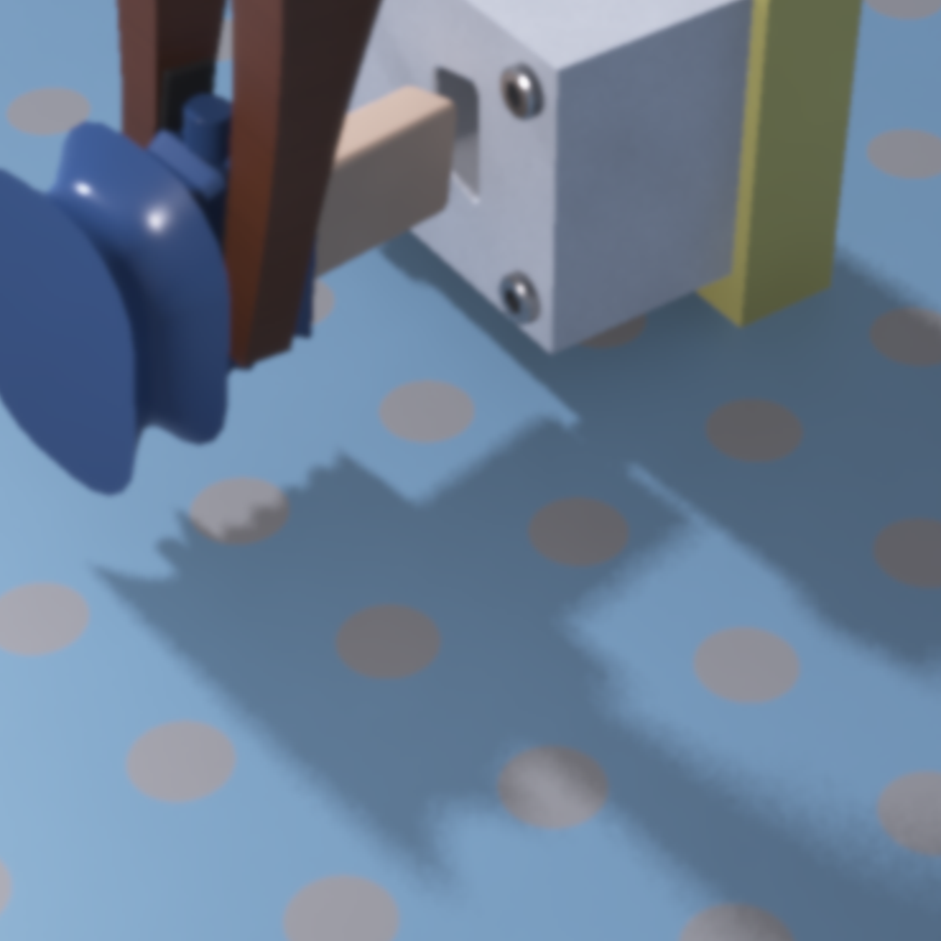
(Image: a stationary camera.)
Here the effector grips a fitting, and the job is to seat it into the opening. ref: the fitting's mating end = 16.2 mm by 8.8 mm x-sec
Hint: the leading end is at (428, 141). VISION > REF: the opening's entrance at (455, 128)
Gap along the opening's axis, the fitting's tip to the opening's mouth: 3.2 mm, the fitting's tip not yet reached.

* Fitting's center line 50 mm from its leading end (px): (101, 309)
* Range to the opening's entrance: 32.5 cm
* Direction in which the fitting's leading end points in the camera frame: [0.72, -0.47, 0.51]
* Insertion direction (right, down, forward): [0.83, -0.40, 0.39]
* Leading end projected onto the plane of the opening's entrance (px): (450, 132)
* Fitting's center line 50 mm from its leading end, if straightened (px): (62, 287)
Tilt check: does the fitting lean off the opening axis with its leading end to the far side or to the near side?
Far side
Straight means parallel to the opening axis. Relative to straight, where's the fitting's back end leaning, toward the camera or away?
It's leaning toward the camera.
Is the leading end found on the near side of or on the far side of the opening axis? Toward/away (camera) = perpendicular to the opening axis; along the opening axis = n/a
Far side
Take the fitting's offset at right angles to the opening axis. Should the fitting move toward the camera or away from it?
toward
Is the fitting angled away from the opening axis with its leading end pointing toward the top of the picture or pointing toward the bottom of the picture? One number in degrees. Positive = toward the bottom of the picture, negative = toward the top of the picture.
-4
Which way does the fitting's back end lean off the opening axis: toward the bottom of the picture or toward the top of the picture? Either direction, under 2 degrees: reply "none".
Down
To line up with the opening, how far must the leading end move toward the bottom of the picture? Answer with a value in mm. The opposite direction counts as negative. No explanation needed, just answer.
-0.2
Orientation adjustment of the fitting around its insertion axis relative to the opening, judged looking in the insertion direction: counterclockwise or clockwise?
counterclockwise
